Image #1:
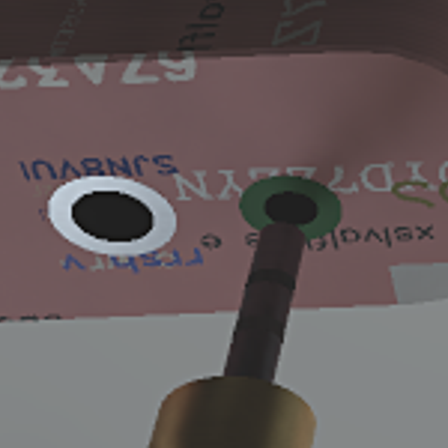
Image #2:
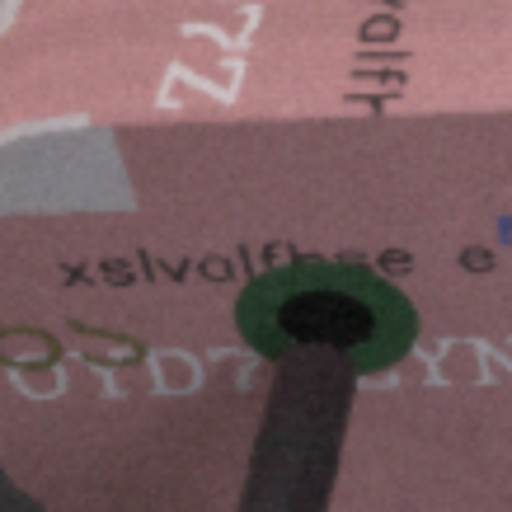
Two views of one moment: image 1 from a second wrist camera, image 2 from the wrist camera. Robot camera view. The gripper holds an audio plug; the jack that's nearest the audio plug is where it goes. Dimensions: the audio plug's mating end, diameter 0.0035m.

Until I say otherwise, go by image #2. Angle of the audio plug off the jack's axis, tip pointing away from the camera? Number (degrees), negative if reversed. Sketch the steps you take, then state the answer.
If it were straight, the audio plug would be seen about 57° from end-on
It's seen about 57° from end-on
Its rear end leans 57 - 57 = 0°
=> 0
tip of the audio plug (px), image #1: [283, 231]
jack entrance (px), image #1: [291, 208]
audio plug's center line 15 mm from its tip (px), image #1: [234, 436]
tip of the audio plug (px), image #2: [320, 358]
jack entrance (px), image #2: [327, 319]
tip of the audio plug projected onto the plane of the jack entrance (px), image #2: [330, 318]
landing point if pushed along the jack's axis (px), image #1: [289, 209]
